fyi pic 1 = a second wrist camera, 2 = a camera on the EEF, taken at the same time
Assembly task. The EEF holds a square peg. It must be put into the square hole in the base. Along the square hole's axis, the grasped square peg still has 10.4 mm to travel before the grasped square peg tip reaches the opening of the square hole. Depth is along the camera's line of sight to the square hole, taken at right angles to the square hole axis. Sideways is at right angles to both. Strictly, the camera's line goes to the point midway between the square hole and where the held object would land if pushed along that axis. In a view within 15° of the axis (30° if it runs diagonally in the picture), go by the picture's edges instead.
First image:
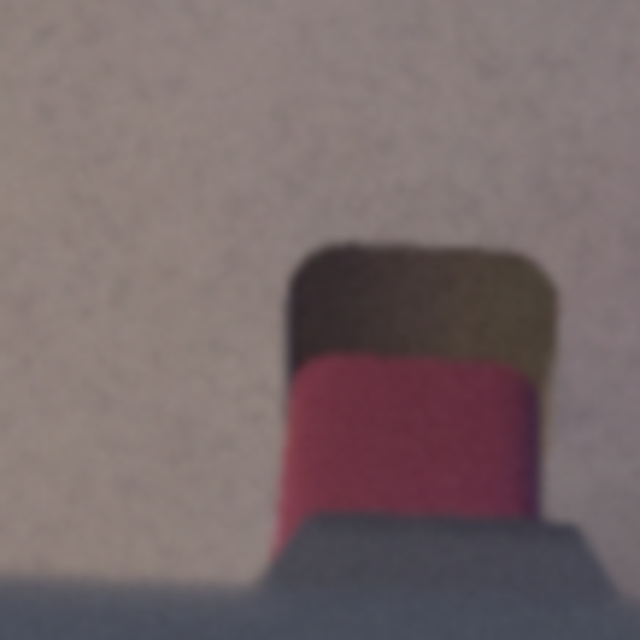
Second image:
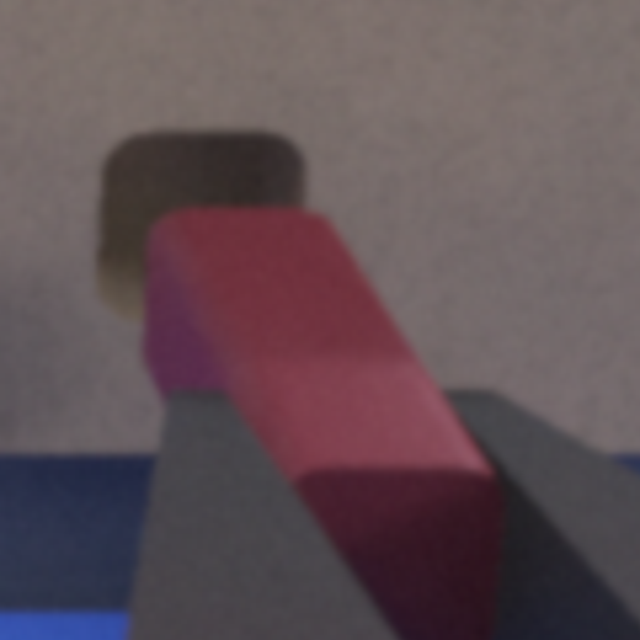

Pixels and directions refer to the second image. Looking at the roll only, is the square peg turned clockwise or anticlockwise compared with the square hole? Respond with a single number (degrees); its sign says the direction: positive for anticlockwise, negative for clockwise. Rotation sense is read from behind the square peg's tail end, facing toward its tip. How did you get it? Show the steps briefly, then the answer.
Across its tip, its midline runs from (144, 297) to (334, 297)
Matched to the square hole, that would run from (144, 297) to (334, 297)
So it's rolled about 0°
Final answer: 0
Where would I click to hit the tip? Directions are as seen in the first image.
(413, 471)
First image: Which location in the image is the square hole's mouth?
(420, 369)
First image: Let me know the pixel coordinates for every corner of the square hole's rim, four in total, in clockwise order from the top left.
(286, 238), (562, 251), (548, 494), (283, 483)
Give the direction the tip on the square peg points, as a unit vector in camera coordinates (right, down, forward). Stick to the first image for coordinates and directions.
[-0.01, -0.54, 0.84]
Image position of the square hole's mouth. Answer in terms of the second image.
(201, 227)
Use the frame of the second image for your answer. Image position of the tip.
(239, 297)
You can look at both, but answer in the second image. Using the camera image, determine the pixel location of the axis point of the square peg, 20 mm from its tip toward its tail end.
(324, 455)
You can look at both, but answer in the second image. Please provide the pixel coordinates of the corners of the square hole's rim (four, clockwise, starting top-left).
(103, 131), (310, 131), (296, 322), (93, 322)
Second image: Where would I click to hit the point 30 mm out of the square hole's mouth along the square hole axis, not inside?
(321, 452)
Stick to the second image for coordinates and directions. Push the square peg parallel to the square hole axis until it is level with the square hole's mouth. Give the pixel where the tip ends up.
(201, 226)
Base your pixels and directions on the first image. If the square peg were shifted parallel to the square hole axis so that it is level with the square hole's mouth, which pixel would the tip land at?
(419, 368)
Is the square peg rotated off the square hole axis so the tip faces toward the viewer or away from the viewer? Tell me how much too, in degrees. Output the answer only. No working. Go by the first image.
0°
